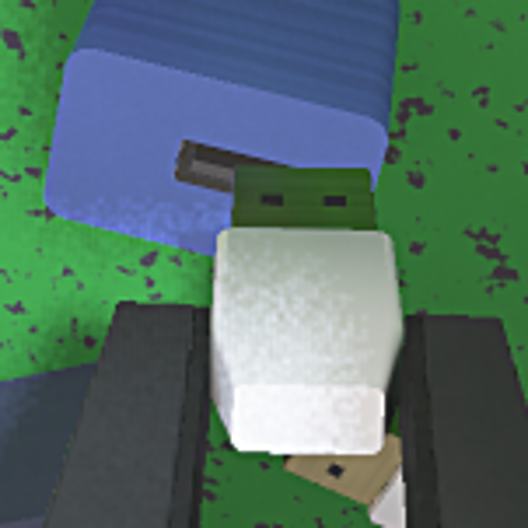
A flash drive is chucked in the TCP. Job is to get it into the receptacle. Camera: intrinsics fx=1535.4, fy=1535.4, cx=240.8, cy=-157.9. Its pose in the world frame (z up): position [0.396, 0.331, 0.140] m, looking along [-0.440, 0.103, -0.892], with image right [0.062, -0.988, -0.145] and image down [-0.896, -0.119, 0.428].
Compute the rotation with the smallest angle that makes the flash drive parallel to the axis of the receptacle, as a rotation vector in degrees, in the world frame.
[-7, -8, 0]
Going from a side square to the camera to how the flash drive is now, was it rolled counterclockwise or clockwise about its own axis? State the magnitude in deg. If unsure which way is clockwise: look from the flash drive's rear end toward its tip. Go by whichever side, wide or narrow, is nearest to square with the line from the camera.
clockwise, 3 deg
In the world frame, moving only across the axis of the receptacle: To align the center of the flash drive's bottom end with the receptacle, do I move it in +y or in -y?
+y
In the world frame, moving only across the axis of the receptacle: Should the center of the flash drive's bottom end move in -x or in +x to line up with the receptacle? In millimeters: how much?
-x, 6.0 mm
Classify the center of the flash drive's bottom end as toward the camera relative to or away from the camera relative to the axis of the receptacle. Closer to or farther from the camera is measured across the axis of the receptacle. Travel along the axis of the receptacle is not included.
toward
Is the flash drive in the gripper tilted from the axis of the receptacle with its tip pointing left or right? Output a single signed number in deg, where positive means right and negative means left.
-6
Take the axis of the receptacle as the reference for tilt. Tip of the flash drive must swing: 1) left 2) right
2
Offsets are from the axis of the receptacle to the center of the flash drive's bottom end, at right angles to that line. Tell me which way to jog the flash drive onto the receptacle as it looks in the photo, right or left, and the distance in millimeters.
Left, 5.6 millimeters
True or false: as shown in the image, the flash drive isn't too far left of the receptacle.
True
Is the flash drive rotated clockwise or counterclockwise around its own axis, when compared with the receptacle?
counterclockwise
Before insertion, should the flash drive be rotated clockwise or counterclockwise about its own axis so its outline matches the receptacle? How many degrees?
clockwise, 11 deg
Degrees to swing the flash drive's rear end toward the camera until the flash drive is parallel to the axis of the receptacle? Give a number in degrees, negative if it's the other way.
-8
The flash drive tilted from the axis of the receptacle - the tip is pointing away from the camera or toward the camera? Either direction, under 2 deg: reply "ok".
away
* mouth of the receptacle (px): (241, 175)
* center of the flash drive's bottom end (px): (301, 188)
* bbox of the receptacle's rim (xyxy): [172, 138, 310, 211]
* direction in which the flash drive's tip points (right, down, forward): [0.02, -0.31, 0.95]
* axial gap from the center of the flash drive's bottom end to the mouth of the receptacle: 8.1 mm
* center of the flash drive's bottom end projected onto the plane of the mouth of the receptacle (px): (311, 133)
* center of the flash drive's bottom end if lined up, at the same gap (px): (228, 231)
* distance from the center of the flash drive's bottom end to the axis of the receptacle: 8.6 mm
